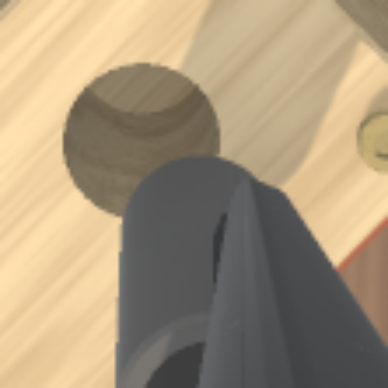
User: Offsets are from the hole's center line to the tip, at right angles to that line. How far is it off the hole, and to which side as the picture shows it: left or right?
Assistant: 4.8 mm to the right
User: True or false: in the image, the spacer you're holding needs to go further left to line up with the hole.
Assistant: True
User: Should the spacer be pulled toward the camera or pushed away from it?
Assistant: pulled
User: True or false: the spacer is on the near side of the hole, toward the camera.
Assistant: False
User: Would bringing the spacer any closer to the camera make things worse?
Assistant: No
